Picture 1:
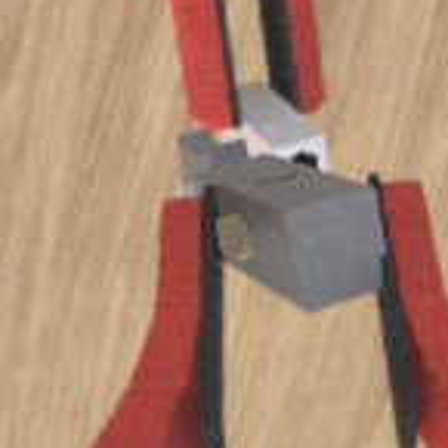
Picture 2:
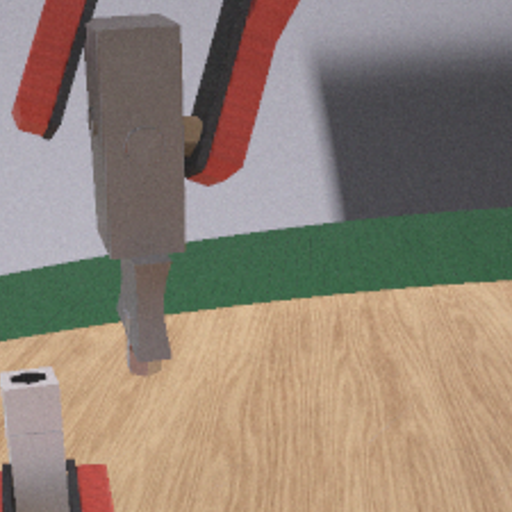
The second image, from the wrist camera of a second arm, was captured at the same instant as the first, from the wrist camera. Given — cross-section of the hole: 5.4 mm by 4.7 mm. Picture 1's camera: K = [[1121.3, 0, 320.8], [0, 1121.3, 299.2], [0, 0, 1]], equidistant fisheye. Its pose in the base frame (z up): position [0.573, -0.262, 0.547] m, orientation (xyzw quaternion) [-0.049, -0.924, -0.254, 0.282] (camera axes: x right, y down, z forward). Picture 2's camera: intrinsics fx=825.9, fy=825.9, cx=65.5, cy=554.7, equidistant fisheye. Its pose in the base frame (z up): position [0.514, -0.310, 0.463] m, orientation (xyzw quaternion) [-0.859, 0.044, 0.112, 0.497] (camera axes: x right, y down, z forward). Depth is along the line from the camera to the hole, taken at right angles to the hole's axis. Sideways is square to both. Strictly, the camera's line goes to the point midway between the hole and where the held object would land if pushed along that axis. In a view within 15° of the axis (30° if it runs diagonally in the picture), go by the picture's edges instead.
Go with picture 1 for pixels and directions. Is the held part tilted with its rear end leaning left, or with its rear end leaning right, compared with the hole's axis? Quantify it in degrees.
right, 9.5°
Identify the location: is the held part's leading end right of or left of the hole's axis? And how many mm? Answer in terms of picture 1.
left, 11.7 mm
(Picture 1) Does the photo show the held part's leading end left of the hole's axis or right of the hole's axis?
left
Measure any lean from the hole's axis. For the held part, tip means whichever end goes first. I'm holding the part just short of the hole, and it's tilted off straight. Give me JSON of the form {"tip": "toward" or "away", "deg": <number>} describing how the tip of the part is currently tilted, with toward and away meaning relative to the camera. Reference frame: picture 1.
{"tip": "away", "deg": 11.8}
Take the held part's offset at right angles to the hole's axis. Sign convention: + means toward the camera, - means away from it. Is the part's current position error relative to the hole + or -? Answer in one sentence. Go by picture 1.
The error is +.
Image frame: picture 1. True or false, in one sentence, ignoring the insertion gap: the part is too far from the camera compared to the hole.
False, it is not too far from the camera.
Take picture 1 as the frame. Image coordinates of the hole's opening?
[301, 169]
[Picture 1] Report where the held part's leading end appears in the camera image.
[191, 181]
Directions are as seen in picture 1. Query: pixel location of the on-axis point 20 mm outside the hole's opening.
[366, 233]
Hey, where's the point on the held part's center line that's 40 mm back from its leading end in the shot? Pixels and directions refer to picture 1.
[315, 238]
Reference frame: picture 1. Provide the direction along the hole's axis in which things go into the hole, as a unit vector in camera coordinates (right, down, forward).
[-0.40, -0.47, 0.78]
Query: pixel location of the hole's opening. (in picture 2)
[28, 378]
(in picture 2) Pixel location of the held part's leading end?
[144, 367]
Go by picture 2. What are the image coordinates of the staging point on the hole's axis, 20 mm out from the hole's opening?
[14, 231]
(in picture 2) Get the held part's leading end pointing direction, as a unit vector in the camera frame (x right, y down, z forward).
[0.08, 0.70, 0.71]
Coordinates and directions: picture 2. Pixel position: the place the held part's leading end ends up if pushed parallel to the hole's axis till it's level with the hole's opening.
[144, 372]
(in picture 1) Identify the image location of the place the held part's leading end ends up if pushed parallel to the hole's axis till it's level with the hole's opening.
[190, 179]
